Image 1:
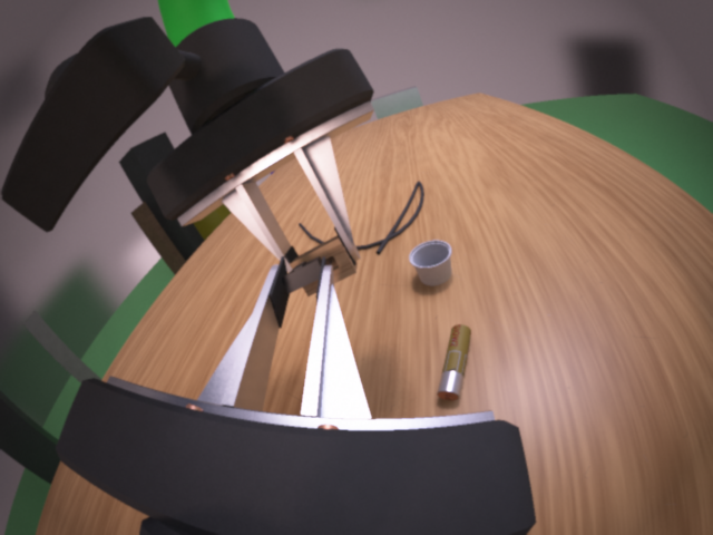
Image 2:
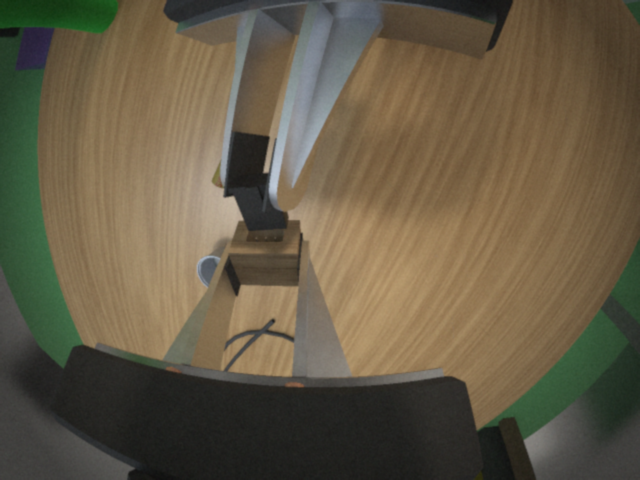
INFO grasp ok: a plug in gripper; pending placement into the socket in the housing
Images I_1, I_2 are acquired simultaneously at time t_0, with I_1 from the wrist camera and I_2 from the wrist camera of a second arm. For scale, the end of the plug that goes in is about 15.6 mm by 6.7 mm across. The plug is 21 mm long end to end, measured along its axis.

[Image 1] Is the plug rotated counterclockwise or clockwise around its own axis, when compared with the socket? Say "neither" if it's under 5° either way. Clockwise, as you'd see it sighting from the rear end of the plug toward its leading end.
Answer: neither

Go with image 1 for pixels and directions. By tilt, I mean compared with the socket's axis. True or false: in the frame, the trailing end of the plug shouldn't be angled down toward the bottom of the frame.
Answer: False

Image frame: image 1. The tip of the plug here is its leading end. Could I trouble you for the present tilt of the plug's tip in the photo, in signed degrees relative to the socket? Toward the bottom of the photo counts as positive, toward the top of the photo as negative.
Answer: +4°

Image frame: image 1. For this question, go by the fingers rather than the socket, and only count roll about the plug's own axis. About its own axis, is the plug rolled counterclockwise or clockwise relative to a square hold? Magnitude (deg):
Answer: counterclockwise, 27°

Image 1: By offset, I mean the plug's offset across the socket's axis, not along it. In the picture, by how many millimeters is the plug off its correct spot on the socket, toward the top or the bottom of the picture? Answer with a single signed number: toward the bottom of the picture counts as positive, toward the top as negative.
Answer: -2.3 mm

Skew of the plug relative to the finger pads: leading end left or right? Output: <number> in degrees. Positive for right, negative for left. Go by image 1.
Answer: -4
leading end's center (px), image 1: (308, 269)
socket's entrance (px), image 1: (322, 268)
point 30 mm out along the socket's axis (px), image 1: (313, 285)
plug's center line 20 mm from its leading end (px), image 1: (302, 276)
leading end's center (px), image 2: (268, 224)
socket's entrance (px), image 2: (265, 235)
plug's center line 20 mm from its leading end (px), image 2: (254, 182)
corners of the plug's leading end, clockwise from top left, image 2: (251, 219), (289, 217), (287, 229), (247, 231)
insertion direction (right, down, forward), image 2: [0.00, 0.69, 0.72]
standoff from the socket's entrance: 10.7 mm
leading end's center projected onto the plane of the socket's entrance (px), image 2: (272, 243)
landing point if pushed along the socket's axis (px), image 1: (312, 264)

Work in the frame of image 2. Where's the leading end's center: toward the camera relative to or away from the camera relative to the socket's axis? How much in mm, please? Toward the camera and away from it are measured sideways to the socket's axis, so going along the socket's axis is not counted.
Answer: toward, 5.3 mm

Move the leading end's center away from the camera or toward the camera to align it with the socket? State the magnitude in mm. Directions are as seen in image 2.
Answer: away, 5.3 mm
